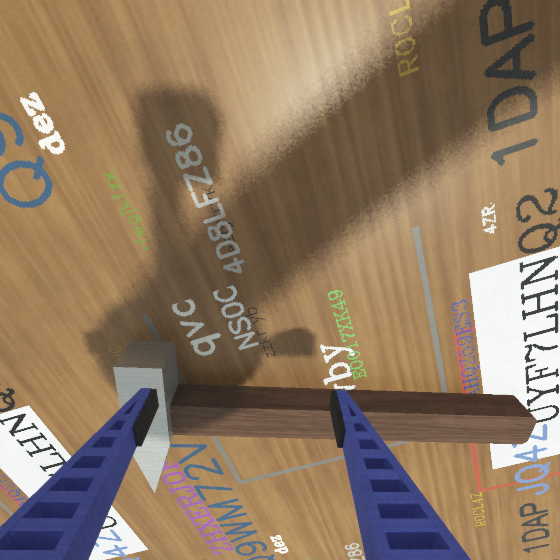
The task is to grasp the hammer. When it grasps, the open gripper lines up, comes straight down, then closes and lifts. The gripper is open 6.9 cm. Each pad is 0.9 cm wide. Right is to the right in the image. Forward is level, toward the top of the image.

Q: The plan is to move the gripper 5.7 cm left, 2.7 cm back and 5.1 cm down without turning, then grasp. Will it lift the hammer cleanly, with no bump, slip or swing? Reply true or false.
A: true

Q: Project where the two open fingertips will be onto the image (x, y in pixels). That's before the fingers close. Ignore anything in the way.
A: [93, 372] and [214, 373]

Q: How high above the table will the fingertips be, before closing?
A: 0.5 cm

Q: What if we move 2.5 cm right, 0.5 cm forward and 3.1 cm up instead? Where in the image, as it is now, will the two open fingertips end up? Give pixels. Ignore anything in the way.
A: [205, 454] and [425, 455]

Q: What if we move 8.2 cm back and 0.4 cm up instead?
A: [179, 534] and [321, 534]
